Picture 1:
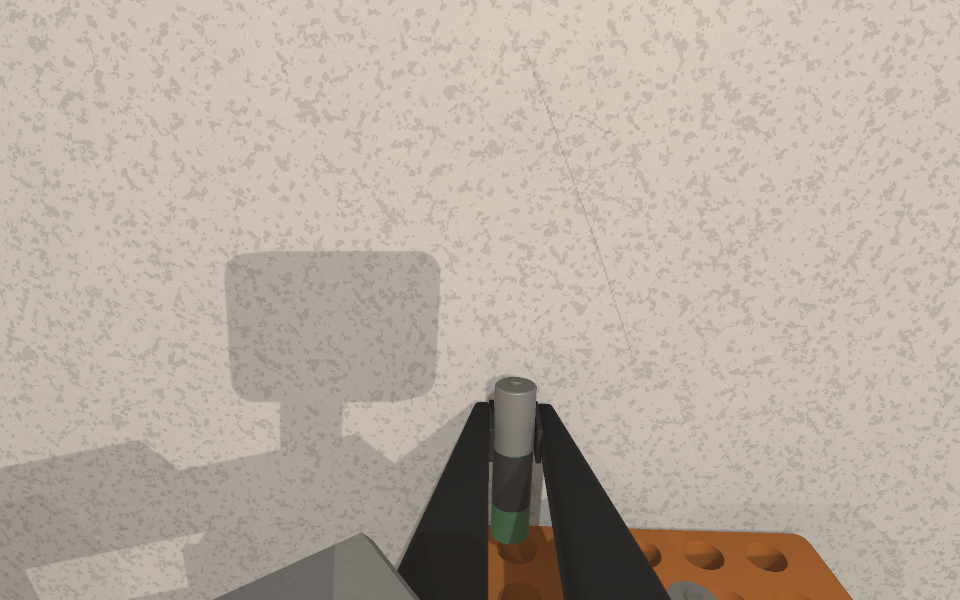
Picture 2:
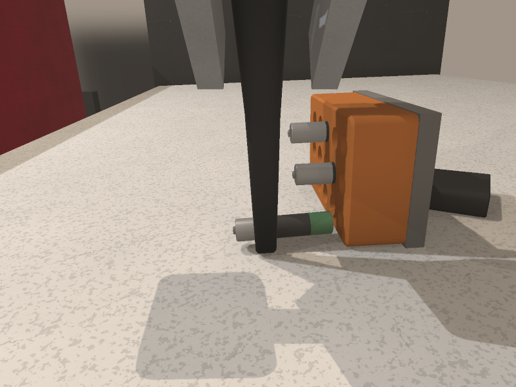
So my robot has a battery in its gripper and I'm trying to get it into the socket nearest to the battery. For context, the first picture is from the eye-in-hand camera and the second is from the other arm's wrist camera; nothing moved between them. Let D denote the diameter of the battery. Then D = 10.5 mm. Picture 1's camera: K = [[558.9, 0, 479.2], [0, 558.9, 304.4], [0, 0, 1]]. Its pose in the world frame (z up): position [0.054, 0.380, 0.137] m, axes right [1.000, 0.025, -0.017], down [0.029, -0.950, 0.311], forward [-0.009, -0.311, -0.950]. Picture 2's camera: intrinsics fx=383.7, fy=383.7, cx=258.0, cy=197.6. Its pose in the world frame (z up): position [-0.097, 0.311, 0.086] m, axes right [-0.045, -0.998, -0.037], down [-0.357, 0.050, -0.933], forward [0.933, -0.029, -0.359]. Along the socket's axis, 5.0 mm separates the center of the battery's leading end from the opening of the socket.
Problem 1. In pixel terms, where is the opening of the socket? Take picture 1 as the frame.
(516, 549)

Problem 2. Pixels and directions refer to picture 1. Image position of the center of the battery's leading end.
(509, 532)

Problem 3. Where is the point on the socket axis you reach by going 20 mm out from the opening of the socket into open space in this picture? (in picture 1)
(520, 487)

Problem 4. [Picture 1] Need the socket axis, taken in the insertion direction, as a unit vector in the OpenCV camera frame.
[-0.02, 0.95, 0.31]

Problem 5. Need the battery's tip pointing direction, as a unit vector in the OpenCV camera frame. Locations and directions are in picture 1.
[-0.02, 0.96, 0.28]

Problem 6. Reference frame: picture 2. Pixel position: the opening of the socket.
(340, 218)

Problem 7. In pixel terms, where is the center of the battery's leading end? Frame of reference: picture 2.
(331, 222)

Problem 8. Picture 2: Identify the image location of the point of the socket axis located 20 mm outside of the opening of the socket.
(298, 220)

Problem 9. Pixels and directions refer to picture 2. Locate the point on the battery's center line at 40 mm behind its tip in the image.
(244, 229)

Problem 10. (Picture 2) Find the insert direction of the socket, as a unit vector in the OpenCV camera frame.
[1.00, -0.05, 0.03]

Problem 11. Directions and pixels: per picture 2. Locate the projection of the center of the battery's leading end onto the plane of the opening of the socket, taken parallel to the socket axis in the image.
(341, 221)

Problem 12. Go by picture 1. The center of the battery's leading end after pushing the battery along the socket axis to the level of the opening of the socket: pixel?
(508, 547)

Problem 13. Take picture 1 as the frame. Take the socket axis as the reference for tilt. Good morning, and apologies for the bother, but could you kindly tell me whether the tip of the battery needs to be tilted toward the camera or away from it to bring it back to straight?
Away

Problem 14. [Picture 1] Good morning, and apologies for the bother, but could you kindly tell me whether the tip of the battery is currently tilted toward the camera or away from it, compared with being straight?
Toward

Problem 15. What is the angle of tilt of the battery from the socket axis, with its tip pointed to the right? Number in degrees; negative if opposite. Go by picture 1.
0

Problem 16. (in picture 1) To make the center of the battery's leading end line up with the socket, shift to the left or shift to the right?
right

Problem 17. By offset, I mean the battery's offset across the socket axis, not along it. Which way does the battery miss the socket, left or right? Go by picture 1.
left
